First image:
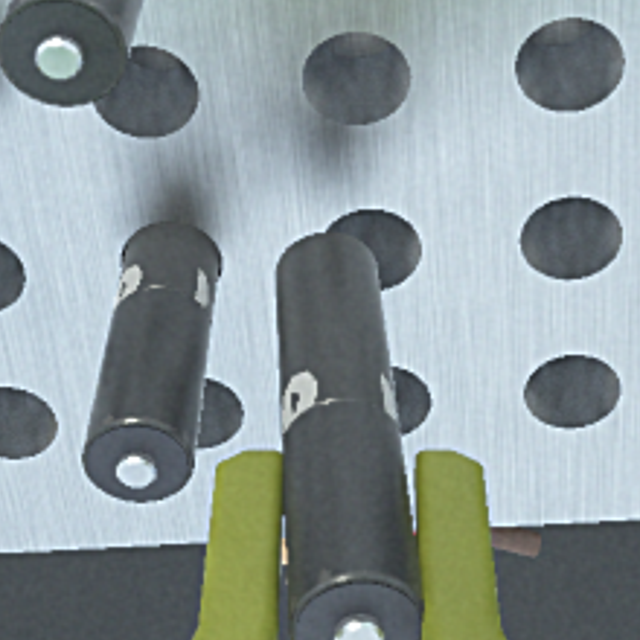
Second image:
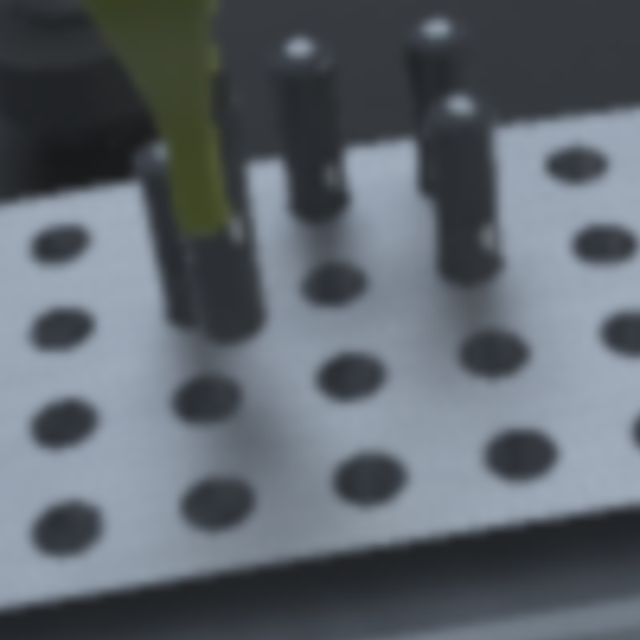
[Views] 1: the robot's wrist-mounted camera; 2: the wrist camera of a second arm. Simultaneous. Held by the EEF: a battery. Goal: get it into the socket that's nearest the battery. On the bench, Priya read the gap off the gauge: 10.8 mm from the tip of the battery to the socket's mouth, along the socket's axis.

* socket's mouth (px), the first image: x=370, y=250
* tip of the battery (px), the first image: x=326, y=271
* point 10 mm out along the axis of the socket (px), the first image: x=371, y=310
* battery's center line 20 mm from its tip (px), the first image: x=338, y=408
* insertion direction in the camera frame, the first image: [0.00, -0.46, 0.89]
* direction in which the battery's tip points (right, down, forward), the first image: [-0.07, -0.44, 0.90]
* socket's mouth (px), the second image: x=206, y=399
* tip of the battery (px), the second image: x=233, y=321
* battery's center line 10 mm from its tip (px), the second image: x=225, y=273
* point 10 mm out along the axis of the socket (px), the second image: x=196, y=350
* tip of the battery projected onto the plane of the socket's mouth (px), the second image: x=242, y=374
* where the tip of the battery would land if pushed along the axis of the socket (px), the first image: x=327, y=209
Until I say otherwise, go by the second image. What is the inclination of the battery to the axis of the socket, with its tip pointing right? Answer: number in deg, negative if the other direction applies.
-1
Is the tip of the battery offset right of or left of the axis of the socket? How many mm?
6.1 mm right
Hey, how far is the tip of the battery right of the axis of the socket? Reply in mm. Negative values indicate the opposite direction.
6.1
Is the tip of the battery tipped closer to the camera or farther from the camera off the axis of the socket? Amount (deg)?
4° farther
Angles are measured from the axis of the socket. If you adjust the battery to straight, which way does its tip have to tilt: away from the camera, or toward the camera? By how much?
Toward the camera, 4 degrees
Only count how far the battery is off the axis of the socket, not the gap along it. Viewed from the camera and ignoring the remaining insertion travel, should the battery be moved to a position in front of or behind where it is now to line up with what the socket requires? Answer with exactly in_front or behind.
in_front
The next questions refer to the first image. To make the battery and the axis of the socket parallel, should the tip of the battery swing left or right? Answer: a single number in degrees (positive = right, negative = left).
4
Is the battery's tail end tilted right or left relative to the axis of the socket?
right
